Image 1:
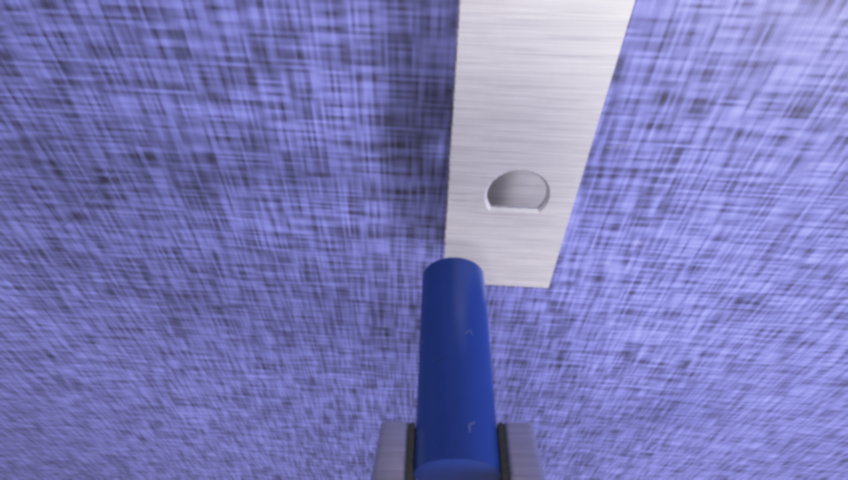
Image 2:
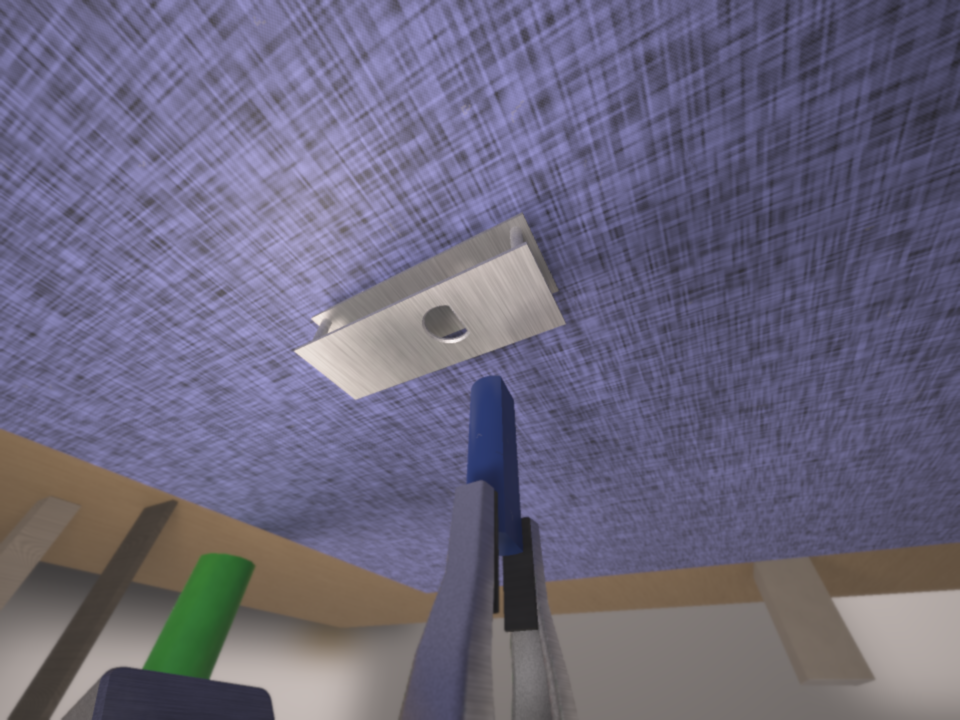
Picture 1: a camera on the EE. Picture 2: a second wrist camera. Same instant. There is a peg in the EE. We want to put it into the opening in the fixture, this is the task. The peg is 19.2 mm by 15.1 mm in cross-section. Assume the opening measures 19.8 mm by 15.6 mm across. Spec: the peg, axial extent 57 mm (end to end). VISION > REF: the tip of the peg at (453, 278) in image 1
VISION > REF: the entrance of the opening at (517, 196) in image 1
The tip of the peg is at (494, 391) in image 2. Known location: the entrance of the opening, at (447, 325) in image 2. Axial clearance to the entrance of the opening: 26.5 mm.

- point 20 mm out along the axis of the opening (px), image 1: (522, 238)
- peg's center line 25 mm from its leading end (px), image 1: (454, 348)
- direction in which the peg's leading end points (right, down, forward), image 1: [0.03, -0.70, 0.72]
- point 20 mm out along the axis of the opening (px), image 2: (442, 358)
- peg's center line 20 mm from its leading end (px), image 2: (495, 434)
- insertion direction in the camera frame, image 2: [0.03, -0.72, 0.70]
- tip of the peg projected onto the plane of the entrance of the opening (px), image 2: (494, 345)
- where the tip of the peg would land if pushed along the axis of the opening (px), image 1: (454, 221)
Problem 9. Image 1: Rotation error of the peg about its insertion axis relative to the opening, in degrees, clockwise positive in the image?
+6
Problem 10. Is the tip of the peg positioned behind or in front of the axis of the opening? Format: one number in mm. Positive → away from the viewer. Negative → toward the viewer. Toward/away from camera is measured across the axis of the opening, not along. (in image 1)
9.6
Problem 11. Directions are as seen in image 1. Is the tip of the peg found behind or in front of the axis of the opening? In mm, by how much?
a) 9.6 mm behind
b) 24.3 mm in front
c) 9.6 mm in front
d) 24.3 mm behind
a
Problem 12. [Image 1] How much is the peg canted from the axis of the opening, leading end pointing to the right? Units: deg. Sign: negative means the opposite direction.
-1
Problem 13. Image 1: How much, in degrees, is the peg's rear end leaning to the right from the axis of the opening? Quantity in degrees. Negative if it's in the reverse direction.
1
